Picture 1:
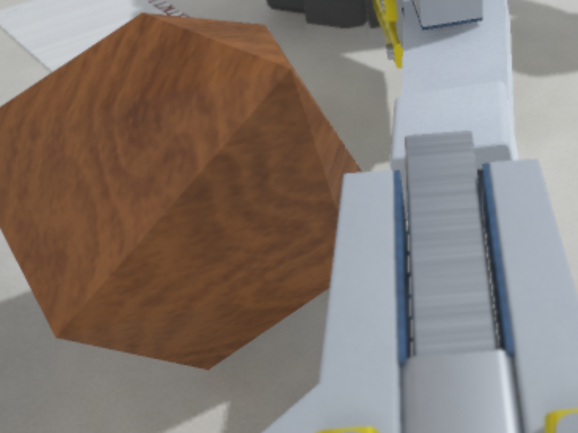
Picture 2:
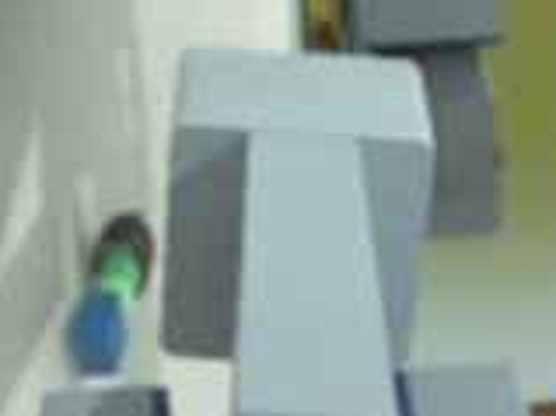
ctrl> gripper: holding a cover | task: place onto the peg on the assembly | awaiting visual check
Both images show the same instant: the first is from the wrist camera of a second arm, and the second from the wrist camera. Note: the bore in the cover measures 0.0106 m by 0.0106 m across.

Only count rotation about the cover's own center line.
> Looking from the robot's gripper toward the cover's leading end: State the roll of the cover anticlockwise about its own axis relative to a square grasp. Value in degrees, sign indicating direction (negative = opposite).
-7.6
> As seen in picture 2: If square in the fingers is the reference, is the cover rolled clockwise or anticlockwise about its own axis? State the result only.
clockwise
